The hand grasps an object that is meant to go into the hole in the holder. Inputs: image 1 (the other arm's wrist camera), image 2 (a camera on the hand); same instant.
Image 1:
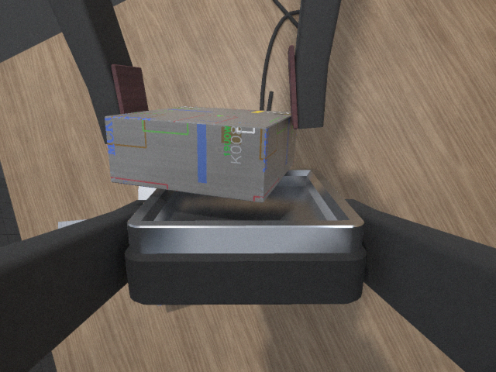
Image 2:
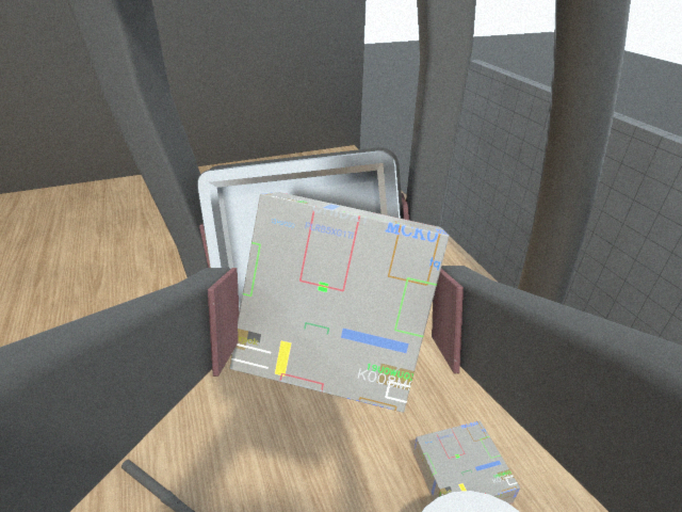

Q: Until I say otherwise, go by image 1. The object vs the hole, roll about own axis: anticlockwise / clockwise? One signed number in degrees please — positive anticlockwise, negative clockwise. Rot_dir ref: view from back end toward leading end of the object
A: -18
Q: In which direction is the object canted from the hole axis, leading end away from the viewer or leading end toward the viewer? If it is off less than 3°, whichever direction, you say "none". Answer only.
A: none
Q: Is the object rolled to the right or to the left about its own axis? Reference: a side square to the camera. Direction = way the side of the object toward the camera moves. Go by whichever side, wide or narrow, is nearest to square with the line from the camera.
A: Left
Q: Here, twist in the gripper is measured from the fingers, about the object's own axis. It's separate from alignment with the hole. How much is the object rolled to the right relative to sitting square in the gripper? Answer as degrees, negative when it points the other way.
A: -12
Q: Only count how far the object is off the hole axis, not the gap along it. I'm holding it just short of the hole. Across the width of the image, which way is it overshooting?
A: To the left.
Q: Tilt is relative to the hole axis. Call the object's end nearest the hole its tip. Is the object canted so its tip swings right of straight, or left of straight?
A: Left
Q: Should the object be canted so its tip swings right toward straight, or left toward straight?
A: Right
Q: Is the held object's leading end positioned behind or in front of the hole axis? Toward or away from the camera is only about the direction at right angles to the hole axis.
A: Behind
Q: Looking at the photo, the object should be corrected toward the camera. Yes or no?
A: Yes
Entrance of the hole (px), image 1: (245, 189)
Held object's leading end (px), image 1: (214, 171)
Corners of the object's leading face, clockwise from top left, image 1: (111, 182), (185, 152), (294, 163), (263, 203)
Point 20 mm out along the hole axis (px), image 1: (245, 133)
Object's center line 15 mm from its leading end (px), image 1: (214, 132)
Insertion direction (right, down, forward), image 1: [0.00, 0.96, 0.29]
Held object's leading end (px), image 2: (341, 287)
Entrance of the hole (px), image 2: (304, 260)
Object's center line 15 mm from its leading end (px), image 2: (336, 299)
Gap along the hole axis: 4.2 mm
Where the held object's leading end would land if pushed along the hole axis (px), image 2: (342, 284)
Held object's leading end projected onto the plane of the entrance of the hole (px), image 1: (215, 182)
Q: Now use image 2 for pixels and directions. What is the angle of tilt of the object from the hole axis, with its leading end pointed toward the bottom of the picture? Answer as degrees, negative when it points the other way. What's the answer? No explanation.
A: 1
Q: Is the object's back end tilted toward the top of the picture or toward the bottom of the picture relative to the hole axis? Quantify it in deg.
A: 1° up
